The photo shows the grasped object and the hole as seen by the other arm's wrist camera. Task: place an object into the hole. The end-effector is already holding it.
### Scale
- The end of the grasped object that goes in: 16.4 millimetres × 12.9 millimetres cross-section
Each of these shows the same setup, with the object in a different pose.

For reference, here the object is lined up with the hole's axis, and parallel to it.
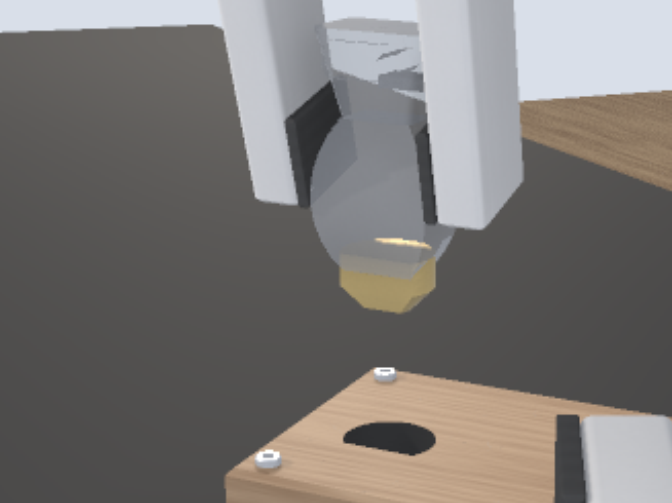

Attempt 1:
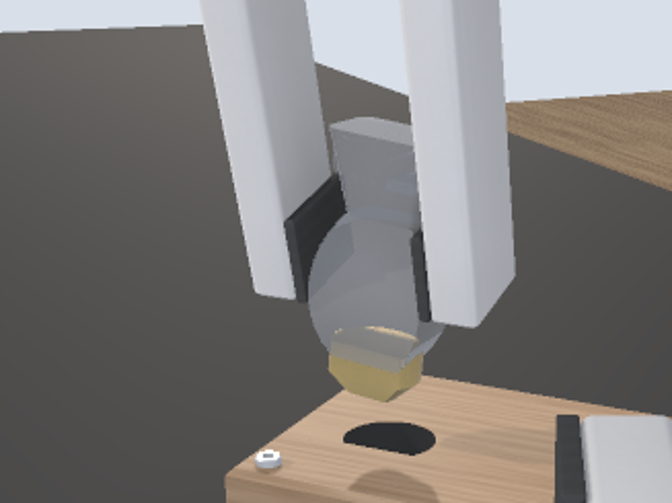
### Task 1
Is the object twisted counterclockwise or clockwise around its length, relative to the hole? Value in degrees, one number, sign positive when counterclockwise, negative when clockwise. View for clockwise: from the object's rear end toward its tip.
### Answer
0

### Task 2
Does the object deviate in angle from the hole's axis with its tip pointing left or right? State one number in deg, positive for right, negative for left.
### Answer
-6

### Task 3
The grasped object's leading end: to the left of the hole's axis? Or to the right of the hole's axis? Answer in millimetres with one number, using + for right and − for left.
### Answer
-3
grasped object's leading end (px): [372, 393]

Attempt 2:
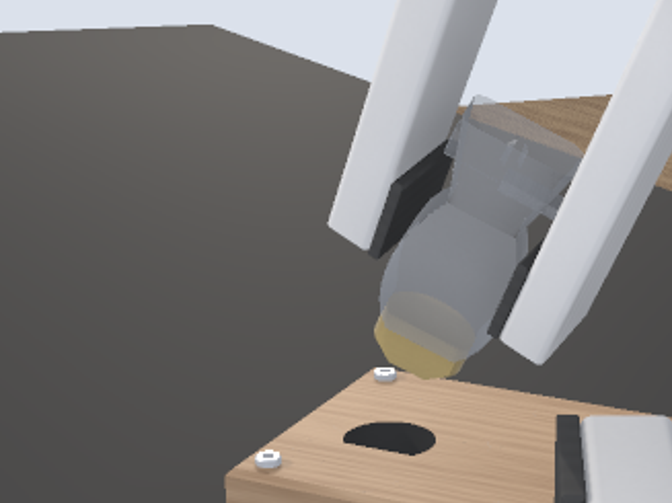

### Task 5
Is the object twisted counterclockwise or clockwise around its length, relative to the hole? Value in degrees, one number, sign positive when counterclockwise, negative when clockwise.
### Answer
14

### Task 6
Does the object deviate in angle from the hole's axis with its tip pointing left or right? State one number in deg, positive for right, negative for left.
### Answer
-23

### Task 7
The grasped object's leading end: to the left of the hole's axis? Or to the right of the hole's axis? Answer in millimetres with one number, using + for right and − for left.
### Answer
4
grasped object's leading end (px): [409, 364]

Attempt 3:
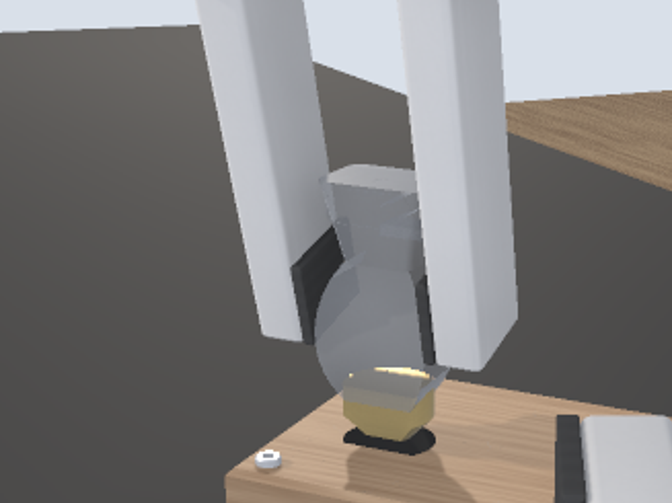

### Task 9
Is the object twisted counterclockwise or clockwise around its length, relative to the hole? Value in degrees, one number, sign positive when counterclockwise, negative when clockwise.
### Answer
0

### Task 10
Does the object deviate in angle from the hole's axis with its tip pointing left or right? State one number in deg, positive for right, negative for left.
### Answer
0

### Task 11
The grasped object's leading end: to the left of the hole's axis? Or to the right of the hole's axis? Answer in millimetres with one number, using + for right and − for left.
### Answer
0
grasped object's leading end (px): [389, 433]
